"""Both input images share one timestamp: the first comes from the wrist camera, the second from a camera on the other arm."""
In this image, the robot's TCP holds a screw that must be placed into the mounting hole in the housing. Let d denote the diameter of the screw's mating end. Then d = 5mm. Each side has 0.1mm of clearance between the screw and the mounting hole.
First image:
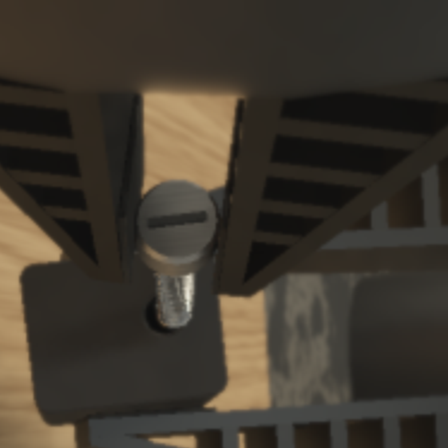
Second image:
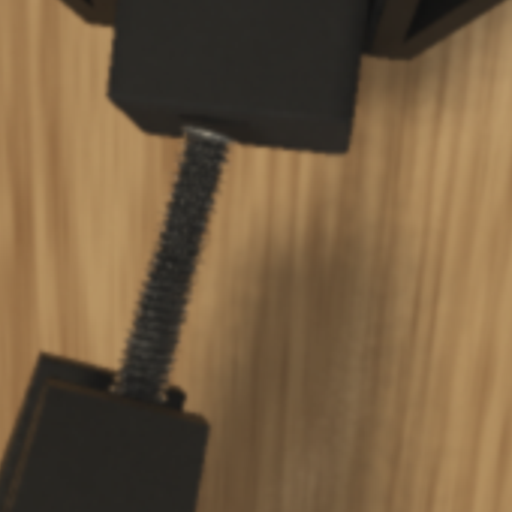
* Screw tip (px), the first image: (173, 310)
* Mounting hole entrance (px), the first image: (164, 313)
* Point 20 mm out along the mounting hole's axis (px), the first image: (176, 285)
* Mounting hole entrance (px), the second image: (214, 120)
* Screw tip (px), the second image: (210, 132)
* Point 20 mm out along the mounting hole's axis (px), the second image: (187, 353)
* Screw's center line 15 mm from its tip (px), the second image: (163, 304)
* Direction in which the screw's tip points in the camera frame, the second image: [0.27, -0.96, -0.12]
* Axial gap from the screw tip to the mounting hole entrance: 1.2 mm
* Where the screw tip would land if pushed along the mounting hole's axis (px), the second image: (212, 118)
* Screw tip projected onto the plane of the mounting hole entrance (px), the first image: (173, 311)

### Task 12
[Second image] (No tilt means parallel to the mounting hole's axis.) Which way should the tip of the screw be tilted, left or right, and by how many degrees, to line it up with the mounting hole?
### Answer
Left, 9 degrees

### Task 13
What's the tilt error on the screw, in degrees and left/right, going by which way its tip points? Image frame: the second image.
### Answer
9° right

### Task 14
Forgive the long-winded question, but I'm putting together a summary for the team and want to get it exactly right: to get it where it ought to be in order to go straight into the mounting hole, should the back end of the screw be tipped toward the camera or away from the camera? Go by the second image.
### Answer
Toward

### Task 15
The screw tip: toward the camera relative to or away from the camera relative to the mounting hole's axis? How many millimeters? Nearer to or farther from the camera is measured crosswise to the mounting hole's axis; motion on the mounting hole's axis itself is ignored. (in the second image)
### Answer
Toward, 1.2 mm

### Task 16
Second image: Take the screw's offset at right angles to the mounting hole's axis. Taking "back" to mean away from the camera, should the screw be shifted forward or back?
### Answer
back
